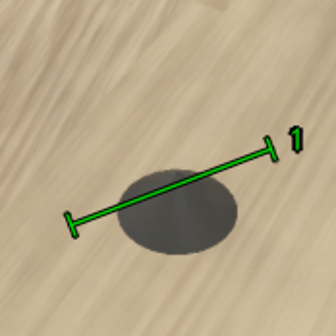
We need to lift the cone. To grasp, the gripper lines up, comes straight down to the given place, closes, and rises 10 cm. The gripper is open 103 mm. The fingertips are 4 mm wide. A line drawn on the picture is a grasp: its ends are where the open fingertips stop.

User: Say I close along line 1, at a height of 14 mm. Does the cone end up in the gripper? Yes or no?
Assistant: No
